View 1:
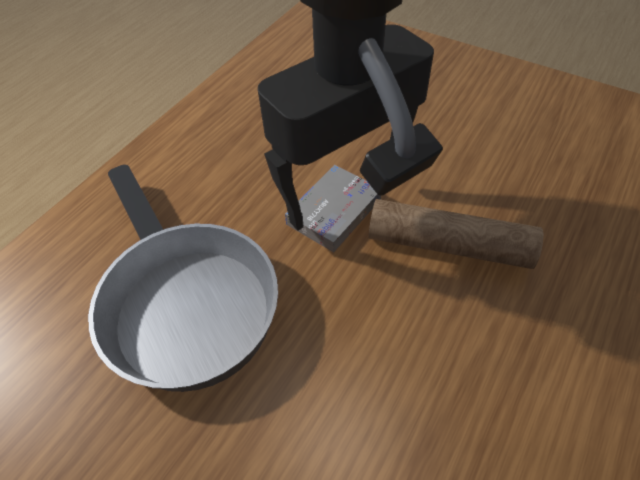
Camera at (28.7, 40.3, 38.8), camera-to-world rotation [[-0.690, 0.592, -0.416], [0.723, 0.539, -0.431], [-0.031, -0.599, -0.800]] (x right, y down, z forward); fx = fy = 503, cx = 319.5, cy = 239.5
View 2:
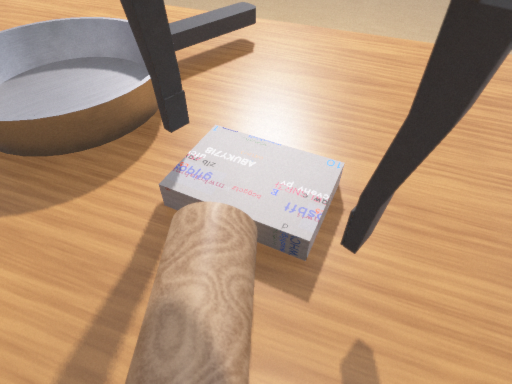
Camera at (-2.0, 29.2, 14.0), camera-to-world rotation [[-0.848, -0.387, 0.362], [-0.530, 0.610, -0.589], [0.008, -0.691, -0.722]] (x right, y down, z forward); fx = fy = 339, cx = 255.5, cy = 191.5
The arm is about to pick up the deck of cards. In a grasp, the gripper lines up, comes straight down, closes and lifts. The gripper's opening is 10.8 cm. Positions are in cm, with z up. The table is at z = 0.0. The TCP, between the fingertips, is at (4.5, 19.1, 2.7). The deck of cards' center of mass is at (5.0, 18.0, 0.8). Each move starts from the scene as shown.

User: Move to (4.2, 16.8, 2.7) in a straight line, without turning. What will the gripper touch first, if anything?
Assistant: Nothing

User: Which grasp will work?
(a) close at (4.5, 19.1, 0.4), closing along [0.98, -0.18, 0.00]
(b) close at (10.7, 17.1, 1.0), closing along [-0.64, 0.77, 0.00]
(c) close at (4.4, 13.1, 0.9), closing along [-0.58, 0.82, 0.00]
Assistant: (a)

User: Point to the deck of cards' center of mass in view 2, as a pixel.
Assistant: (254, 184)
